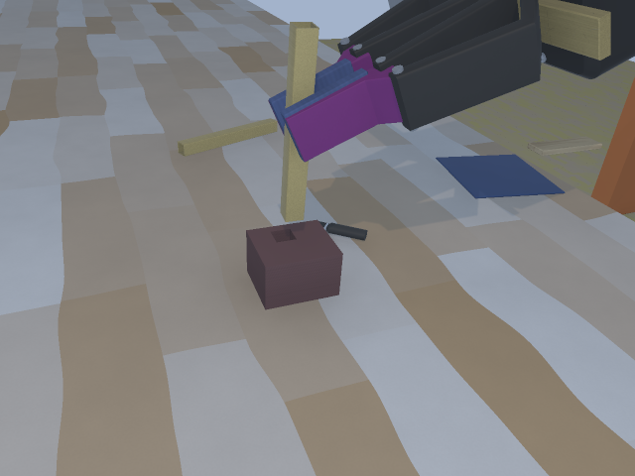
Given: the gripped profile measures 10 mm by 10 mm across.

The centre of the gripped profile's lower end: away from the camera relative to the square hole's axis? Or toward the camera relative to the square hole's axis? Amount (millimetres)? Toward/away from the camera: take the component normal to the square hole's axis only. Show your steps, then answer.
Tip at (291,215), square hole at (283,235)
Gap along the axis ≈ 11.0 mm
Pushed straight in, it lands at (291,233)
Its miss has a component of 1.8 px away from the camera
Scale that way ≈ 1.0 px/mm
Offset = 1.8 / 1.0 = 1.8 mm
Answer: away, 1.8 mm
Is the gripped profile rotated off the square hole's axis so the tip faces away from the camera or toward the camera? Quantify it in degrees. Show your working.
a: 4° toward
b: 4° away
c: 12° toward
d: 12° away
Tip at (291,215)
50 mm back along its center line: (297,125)
If it were straight, that would be at (294,122)
The difference has a component of 2.6 px toward the camera
At about 0.75 px/mm, that's 2.6 / 0.75 = 3.5 mm
Its top leans asin(3.5 / 50) = 4° that way, so its tip points away from the camera
Answer: b
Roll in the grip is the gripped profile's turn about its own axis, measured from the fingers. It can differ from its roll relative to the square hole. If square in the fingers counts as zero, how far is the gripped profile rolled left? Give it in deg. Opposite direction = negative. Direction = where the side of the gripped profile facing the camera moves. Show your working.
Across its tip, its midline runs from (282,216) to (301,214)
Square in the fingers, that would run from (282,217) to (301,214)
So it's rolled about 2° left
Answer: 2
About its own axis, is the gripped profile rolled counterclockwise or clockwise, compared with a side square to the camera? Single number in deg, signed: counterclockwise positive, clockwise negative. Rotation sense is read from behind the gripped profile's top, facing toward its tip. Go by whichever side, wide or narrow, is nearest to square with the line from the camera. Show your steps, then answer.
Across its tip, its midline runs from (282,216) to (301,214)
Square to the camera, that would run from (282,215) to (301,216)
So it's rolled about 19° counterclockwise
Answer: 19
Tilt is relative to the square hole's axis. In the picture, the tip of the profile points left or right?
left
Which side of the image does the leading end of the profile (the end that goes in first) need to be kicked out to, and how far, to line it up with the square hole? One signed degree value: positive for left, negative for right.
-2°
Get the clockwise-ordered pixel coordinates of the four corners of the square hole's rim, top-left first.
(270,231), (289,228), (296,239), (276,242)
